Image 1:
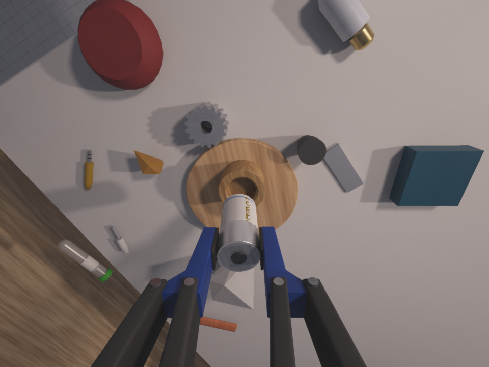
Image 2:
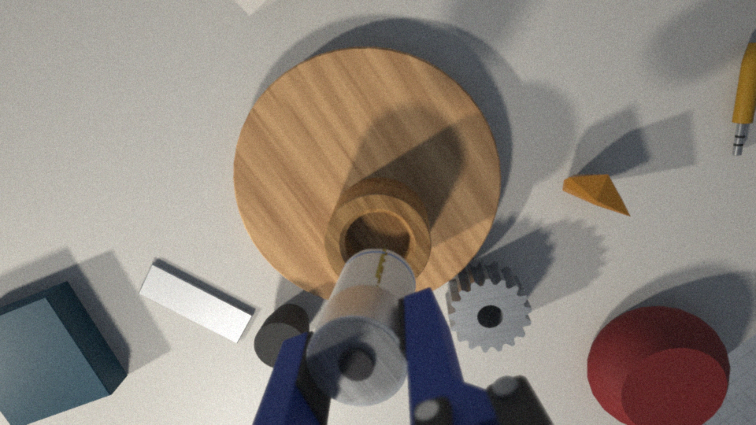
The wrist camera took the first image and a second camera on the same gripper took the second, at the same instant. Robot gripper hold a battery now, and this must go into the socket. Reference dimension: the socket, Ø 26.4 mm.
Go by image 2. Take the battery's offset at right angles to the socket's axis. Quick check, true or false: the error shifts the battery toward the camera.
False
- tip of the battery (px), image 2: [377, 283]
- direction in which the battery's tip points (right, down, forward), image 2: [0.11, -0.27, 0.96]
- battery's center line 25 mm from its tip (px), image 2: [368, 317]
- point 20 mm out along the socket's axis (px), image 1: [240, 203]
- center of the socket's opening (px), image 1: [241, 191]
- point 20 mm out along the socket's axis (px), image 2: [374, 265]

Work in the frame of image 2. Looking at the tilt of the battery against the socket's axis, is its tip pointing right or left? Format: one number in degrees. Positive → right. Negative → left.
3

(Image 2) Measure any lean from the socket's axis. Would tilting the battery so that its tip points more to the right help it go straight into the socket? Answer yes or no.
no

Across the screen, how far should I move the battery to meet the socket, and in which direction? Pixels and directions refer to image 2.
2 mm to the left

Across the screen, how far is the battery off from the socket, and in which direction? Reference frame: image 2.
2 mm to the right
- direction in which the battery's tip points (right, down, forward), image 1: [-0.02, -0.50, 0.87]
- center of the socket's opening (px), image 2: [377, 245]

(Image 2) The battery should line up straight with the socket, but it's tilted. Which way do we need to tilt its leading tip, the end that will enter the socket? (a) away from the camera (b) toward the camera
b

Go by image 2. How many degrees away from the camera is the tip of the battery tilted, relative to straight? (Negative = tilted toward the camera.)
2°
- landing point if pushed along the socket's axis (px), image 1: [240, 189]
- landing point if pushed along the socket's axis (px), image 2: [381, 250]

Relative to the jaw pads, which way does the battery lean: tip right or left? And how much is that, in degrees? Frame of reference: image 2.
2 degrees right
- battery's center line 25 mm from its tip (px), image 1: [238, 229]
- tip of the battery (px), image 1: [239, 207]

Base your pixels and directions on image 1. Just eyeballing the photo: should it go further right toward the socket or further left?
It should go further right.
